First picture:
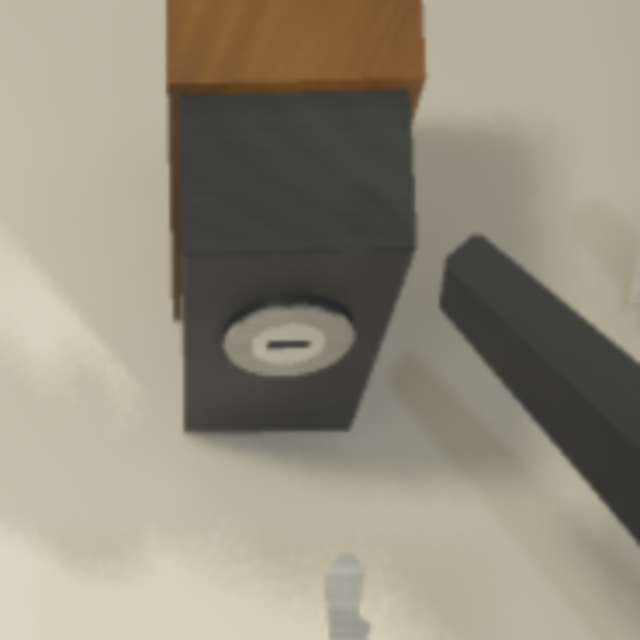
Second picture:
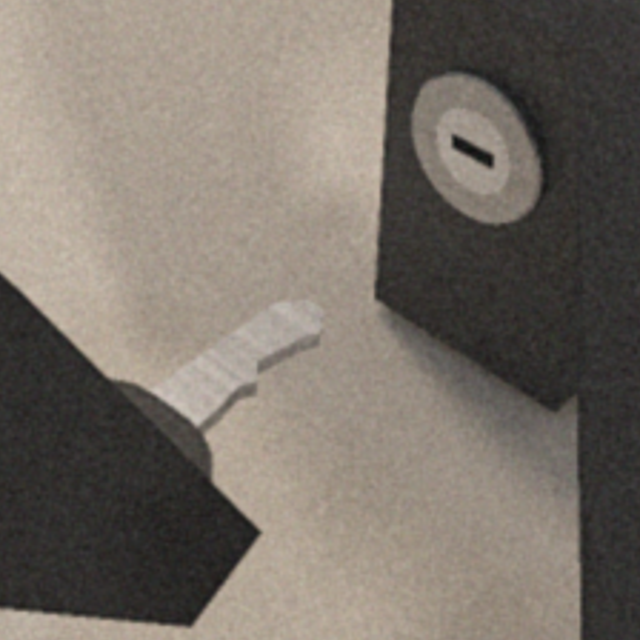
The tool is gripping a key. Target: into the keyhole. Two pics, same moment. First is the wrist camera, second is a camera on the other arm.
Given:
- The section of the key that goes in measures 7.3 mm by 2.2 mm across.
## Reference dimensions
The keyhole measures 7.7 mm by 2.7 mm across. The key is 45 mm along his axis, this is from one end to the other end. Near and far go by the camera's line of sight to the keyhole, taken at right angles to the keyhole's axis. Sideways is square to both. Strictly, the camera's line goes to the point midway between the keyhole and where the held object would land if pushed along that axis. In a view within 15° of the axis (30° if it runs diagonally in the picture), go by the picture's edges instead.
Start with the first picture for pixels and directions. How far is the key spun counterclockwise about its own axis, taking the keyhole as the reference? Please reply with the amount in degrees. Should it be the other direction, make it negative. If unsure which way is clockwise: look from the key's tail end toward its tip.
-2.6
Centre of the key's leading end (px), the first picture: (345,554)
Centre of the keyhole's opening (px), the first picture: (288,344)
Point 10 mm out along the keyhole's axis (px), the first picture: (290,397)
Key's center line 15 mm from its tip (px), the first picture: (351,639)
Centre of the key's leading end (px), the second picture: (315,311)
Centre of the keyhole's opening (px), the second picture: (472,151)
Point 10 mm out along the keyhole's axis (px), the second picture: (425,181)
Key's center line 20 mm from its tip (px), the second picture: (187,406)
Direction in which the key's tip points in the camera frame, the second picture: [0.57, -0.38, 0.73]
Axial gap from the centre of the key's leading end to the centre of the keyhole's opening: 39.7 mm
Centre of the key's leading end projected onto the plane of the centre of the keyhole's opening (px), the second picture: (521,170)
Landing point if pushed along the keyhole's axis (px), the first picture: (337,340)
